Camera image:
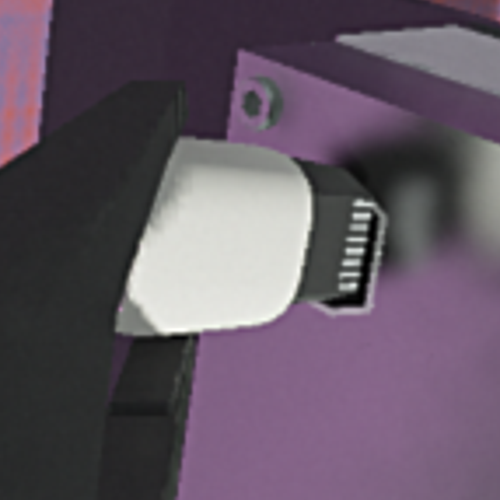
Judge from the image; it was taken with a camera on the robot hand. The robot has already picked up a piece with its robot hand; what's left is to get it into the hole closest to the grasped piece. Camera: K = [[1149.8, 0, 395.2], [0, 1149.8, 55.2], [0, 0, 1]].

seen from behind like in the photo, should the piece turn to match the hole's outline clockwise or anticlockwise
clockwise
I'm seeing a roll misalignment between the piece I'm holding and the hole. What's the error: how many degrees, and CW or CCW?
6.7° CCW
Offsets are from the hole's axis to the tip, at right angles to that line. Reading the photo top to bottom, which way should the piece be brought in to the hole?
Toward the bottom
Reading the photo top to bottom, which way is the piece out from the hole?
Toward the top
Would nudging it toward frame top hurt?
Yes
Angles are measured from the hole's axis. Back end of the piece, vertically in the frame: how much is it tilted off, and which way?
8.8°, up
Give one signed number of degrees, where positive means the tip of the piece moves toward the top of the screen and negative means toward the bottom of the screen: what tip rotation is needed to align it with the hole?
8.8
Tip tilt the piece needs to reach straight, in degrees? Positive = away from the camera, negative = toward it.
-10.2°
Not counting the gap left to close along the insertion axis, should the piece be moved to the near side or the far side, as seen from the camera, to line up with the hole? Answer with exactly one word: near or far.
far
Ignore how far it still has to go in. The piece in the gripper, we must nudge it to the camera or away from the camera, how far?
Away from the camera, 2.3 mm.
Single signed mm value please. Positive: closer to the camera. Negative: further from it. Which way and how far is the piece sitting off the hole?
2.3
